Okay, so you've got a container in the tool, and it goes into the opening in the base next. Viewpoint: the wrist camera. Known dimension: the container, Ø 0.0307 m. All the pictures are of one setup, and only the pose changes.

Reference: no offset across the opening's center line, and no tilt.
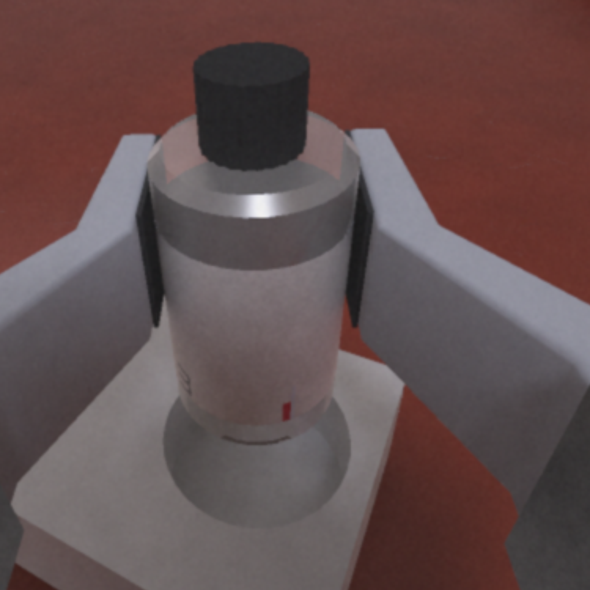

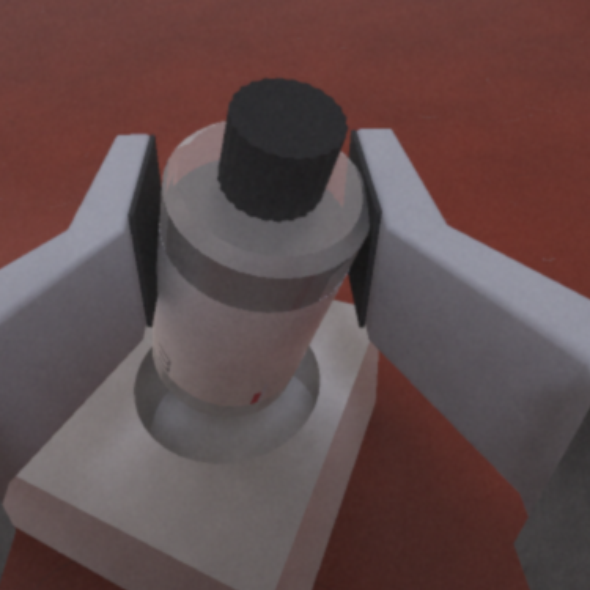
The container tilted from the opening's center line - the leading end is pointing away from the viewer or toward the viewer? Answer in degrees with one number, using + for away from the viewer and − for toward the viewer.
16
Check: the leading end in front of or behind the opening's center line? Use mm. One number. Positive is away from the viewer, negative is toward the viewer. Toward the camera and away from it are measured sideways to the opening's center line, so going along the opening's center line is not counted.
2
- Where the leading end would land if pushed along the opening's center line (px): [226, 368]
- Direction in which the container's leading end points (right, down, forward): [-0.11, 0.62, 0.78]

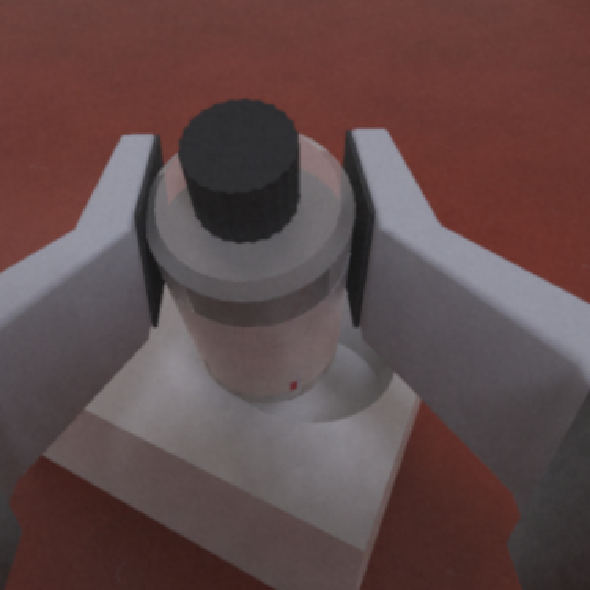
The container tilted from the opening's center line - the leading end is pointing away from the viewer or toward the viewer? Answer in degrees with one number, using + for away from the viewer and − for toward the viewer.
21
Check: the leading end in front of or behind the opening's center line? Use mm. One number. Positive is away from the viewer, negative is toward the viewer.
-2
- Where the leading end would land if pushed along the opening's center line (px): [266, 350]
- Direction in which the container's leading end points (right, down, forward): [0.14, 0.53, 0.84]

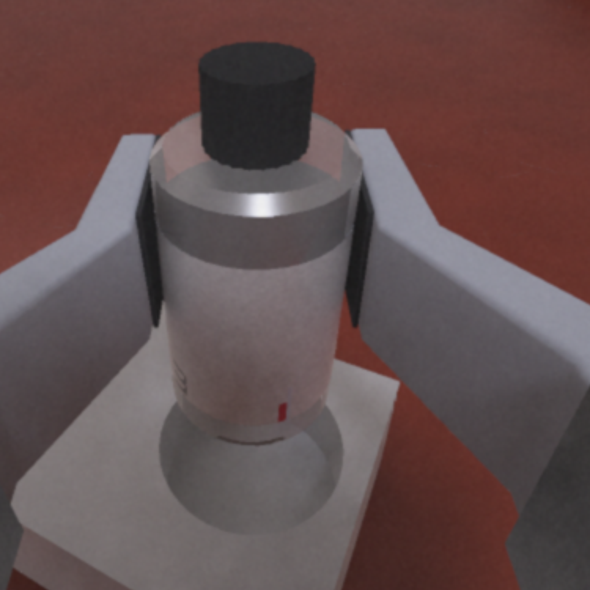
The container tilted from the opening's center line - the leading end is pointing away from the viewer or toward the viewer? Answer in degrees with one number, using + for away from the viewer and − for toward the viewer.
0
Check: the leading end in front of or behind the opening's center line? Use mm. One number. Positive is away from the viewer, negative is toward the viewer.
0
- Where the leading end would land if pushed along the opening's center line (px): [250, 442]
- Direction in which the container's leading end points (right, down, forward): [0.03, 0.80, 0.60]

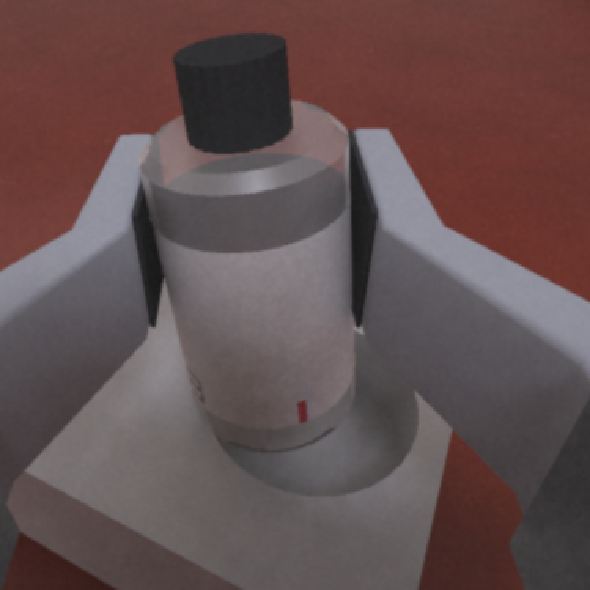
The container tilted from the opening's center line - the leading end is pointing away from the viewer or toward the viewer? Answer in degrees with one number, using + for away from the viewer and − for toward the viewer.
-5
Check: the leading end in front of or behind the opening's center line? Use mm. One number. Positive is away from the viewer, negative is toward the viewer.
-1
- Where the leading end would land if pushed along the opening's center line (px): [273, 397]
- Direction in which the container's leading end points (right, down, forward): [0.15, 0.85, 0.51]
